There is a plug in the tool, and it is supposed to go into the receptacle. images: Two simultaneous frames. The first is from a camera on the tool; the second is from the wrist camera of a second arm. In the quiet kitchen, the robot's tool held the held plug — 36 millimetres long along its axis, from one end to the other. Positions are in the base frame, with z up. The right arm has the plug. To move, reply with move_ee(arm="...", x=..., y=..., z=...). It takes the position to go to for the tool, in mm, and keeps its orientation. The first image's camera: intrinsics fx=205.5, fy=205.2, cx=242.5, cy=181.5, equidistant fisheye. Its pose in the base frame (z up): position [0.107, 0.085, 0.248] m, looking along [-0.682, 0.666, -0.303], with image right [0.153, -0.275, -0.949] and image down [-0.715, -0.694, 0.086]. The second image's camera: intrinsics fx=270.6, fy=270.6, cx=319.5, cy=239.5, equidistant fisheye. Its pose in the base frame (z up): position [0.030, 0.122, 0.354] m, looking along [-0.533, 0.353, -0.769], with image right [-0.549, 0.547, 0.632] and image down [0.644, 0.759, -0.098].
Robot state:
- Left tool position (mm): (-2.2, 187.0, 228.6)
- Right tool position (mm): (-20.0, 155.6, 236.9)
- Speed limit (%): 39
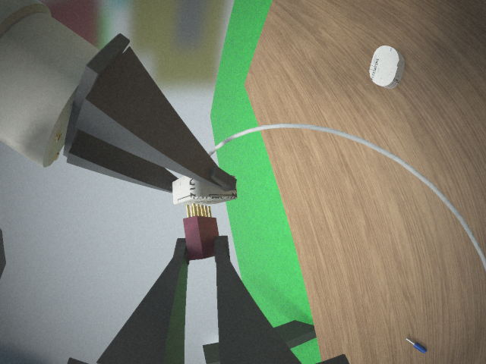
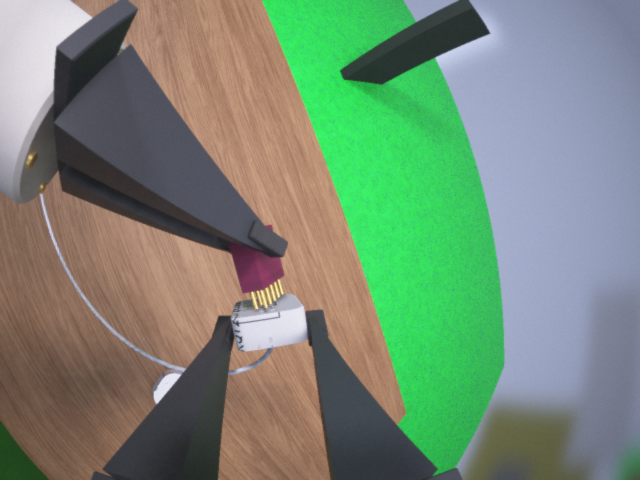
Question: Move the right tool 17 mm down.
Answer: move_ee(arm="right", x=-20.0, y=155.6, z=219.9)
